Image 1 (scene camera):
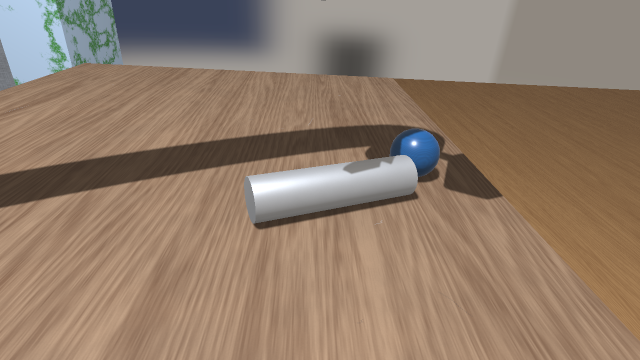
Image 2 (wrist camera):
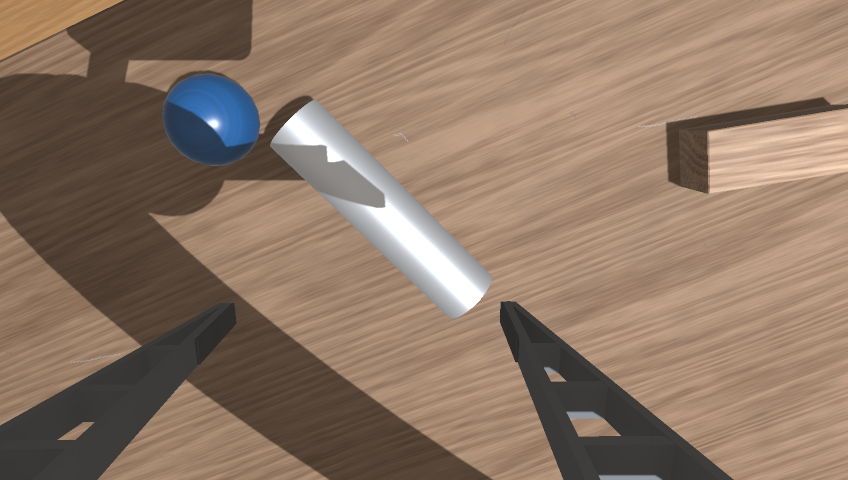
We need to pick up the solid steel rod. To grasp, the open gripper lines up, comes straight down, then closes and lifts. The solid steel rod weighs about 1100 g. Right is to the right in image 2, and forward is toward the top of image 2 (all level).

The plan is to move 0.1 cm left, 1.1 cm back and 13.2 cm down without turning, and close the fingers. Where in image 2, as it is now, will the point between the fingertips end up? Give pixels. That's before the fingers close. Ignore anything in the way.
(391, 240)

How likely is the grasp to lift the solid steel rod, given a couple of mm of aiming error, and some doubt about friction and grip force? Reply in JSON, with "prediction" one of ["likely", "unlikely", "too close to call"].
{"prediction": "unlikely"}

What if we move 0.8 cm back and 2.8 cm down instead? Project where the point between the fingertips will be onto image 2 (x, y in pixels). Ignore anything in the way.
(376, 302)

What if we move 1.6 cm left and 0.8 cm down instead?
(320, 302)

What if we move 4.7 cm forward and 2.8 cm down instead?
(372, 145)

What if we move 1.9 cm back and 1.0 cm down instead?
(373, 355)

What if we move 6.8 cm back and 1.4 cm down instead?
(377, 475)

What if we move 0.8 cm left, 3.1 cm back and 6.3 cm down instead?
(367, 323)

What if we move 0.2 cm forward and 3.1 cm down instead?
(377, 273)

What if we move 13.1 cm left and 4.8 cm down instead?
(44, 265)
